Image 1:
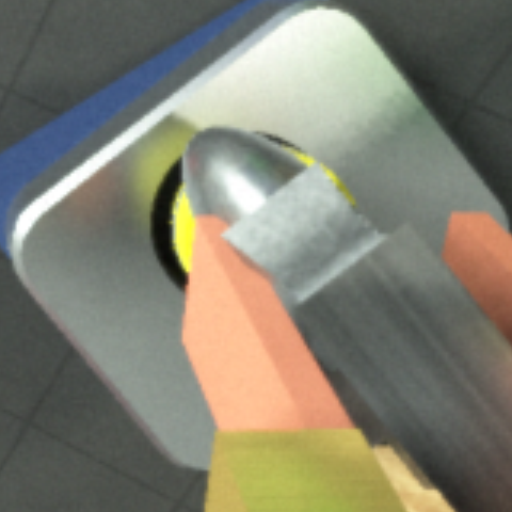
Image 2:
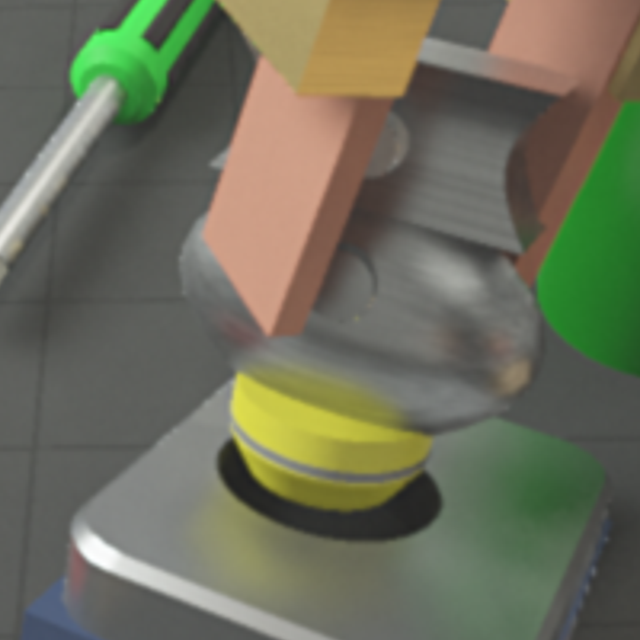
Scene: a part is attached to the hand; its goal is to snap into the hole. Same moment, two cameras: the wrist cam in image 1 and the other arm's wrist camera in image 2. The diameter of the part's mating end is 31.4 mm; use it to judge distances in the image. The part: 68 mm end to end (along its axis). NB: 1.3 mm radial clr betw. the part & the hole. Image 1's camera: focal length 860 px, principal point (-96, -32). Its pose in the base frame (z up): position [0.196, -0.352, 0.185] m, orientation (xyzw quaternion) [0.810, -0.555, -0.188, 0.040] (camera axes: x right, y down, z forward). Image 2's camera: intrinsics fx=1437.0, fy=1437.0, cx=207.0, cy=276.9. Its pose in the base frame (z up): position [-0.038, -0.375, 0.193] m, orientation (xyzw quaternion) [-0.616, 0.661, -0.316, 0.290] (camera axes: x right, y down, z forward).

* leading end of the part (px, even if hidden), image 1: (242, 211)
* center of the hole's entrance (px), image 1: (242, 222)
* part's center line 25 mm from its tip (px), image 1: (301, 265)
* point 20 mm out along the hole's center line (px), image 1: (288, 265)
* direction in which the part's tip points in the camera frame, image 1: [0.00, -0.07, 1.00]
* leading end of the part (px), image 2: (321, 470)
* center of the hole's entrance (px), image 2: (329, 478)
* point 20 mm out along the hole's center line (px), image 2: (353, 364)
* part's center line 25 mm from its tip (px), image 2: (351, 326)
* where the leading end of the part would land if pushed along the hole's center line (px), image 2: (321, 471)
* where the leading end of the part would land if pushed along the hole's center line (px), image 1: (242, 211)

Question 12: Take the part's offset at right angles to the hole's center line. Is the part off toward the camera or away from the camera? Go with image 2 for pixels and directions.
away from the camera

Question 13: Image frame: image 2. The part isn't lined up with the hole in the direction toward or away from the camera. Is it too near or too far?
Too far

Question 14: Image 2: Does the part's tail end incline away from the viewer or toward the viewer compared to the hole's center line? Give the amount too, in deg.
0 degrees

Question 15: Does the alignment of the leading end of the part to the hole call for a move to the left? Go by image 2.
no
